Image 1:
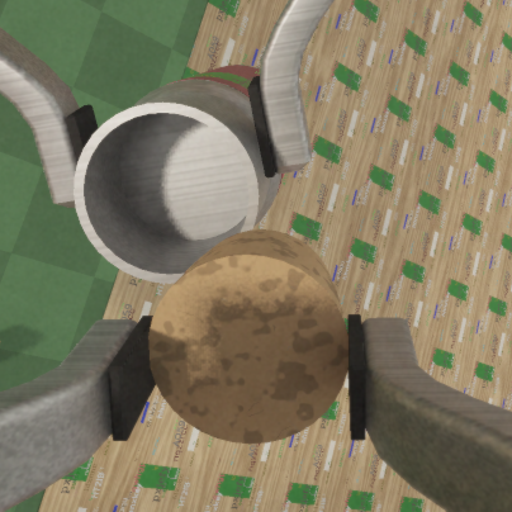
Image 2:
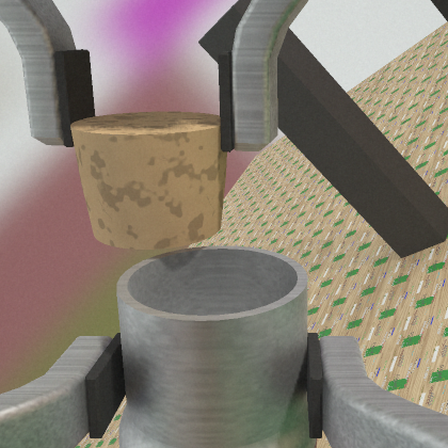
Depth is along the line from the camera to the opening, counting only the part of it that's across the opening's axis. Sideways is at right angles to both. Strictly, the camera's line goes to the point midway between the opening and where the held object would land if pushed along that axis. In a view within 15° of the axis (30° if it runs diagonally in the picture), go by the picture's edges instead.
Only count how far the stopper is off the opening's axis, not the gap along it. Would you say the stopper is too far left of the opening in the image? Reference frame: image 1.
No

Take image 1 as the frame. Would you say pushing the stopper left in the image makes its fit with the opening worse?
No

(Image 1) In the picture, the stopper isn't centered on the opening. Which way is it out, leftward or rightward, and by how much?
Rightward, 26 mm

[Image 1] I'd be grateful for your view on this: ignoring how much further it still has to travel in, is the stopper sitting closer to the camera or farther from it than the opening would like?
farther
